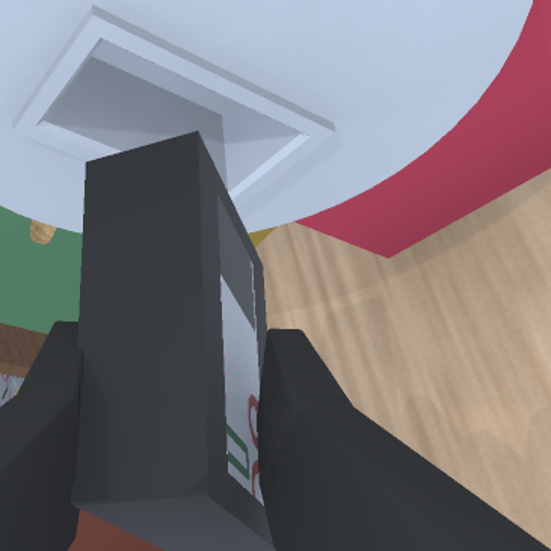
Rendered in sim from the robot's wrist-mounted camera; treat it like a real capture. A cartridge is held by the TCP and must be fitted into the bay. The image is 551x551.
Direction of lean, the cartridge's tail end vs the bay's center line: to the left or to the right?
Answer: Left
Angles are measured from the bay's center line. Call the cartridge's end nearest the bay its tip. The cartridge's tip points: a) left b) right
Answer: b
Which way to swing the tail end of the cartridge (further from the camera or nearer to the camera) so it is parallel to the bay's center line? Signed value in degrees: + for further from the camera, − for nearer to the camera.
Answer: 1
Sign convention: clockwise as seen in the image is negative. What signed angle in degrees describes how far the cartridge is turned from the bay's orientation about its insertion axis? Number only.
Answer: -35
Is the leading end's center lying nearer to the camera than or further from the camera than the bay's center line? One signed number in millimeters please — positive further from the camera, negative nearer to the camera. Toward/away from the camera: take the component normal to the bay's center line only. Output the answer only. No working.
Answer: -1.2
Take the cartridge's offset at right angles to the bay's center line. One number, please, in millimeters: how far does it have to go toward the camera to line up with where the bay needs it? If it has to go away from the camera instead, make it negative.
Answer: -1.2 mm
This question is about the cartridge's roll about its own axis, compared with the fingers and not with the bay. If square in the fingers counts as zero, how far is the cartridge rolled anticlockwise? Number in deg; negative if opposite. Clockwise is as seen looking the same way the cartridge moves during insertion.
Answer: 23
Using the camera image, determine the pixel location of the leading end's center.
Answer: (183, 217)
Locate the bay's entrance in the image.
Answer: (174, 131)
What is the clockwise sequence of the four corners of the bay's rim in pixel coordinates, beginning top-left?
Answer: (103, 45), (301, 137), (228, 197), (43, 125)
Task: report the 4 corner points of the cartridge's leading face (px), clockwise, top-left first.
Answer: (85, 160), (198, 128), (262, 263), (172, 281)
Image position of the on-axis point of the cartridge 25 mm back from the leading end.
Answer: (185, 350)
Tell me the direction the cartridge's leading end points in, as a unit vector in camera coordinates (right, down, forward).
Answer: [0.02, -0.92, 0.39]
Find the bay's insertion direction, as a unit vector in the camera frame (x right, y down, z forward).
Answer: [-0.01, -0.93, 0.37]
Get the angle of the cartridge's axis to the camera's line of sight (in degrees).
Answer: 55
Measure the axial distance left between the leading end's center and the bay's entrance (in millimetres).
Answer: 19.1
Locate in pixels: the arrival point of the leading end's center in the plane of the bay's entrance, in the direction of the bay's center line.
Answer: (178, 126)
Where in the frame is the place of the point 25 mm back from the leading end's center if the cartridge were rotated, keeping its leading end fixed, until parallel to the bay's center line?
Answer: (190, 351)
